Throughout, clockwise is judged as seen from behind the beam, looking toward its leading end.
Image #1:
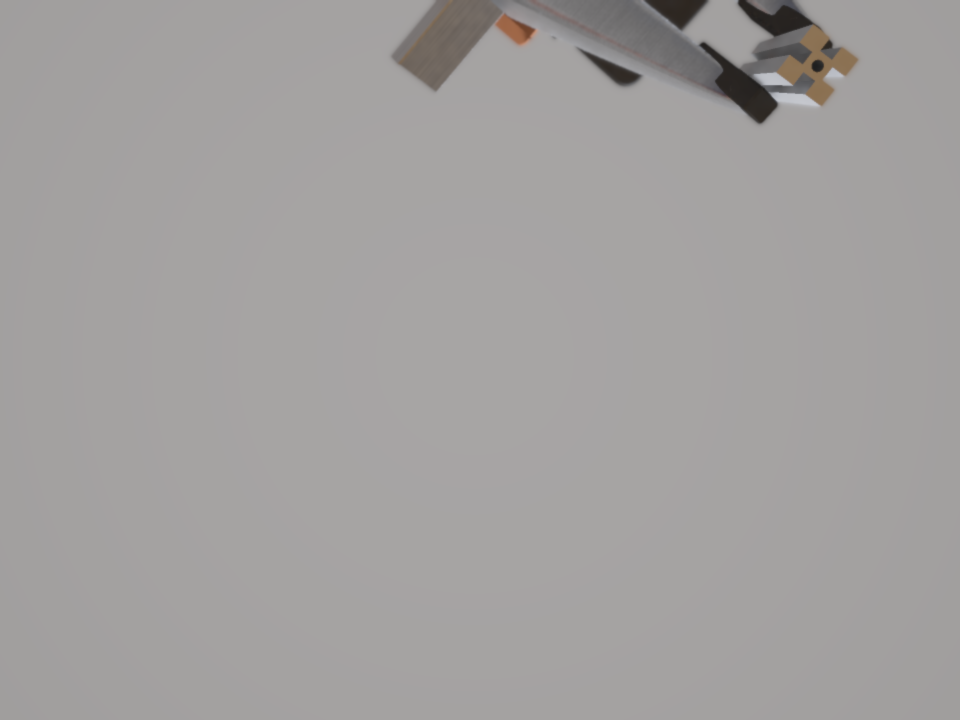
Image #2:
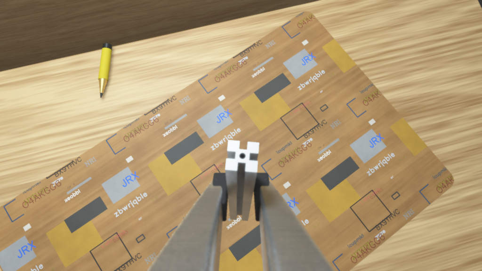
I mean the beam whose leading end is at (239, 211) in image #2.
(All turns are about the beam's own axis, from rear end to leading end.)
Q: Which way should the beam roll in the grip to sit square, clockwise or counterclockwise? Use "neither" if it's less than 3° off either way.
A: counterclockwise
